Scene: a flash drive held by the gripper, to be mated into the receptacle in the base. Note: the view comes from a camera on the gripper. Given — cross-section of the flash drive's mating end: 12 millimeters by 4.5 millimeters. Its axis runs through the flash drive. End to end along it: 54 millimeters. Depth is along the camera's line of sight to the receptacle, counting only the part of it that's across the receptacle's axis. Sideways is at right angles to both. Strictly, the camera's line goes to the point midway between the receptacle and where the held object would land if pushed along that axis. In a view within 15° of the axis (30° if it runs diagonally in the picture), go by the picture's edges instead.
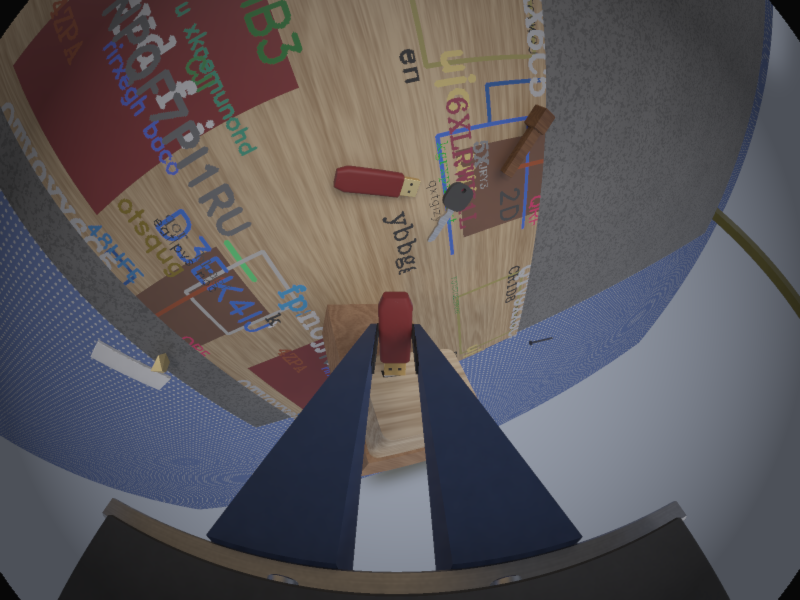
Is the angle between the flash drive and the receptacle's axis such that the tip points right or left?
right
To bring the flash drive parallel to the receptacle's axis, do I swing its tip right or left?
left
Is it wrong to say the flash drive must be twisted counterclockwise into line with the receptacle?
No
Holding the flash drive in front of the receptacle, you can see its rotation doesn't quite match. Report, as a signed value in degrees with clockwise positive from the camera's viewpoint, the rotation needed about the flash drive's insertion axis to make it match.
-20 degrees
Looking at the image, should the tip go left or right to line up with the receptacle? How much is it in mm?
left, 2 mm
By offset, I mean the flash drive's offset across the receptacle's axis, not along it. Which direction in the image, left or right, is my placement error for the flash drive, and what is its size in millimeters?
Right, 2 mm
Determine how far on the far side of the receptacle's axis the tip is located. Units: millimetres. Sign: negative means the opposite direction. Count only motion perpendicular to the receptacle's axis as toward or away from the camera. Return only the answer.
-2
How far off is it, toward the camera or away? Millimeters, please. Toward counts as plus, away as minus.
+2 mm
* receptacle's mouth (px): (391, 373)
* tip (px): (394, 372)
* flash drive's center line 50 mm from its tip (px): (395, 301)
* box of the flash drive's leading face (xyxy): [384, 369, 405, 375]
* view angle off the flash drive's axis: 41°
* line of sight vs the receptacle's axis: 38°
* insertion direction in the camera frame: [-0.30, 0.71, 0.64]
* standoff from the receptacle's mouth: 4 mm
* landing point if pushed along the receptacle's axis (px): (393, 376)
